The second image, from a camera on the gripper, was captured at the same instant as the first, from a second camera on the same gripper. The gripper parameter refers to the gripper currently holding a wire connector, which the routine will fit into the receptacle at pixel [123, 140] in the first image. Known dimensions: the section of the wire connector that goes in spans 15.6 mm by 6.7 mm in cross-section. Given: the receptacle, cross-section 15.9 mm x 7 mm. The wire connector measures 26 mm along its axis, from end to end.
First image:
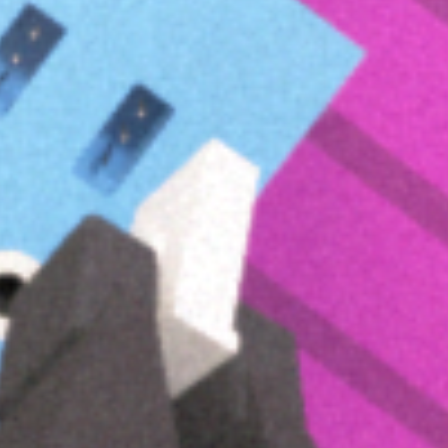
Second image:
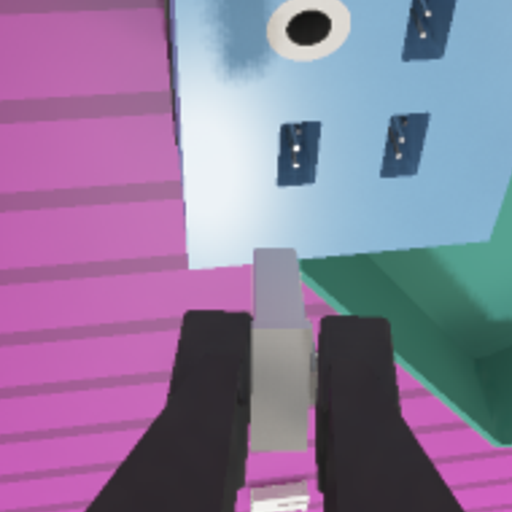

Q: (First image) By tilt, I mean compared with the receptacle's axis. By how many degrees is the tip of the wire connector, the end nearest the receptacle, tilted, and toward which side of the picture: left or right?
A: 12° to the right
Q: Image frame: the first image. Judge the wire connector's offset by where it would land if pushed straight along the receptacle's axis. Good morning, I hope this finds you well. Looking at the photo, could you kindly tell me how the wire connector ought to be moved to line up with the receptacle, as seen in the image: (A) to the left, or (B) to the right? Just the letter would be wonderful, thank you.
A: A
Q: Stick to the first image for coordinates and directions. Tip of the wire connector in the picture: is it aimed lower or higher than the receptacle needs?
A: higher
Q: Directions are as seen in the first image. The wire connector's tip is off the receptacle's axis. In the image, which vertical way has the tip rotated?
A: Up
